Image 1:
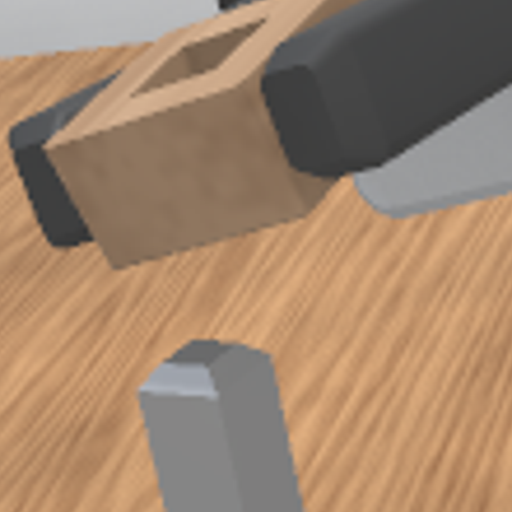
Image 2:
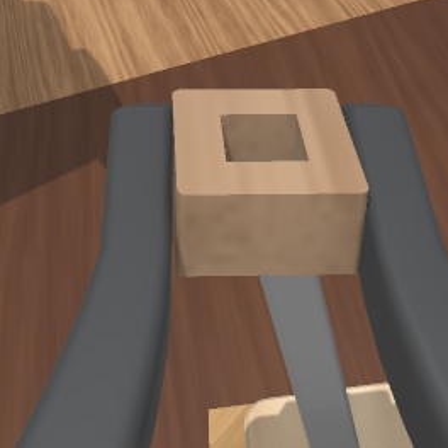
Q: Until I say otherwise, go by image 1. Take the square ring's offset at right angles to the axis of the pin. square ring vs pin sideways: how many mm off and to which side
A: 6.2 mm, right
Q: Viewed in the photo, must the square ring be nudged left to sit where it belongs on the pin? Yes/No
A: Yes
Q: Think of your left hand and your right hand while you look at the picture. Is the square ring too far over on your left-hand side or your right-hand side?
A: It's too far over on the right-hand side.
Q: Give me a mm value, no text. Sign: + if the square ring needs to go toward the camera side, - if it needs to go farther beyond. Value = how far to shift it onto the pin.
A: 7.1
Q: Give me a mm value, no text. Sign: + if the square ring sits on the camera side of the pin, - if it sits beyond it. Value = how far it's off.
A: -7.1
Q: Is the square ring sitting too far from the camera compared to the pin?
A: Yes
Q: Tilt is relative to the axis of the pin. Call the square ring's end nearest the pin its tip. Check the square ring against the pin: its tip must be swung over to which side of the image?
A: Left
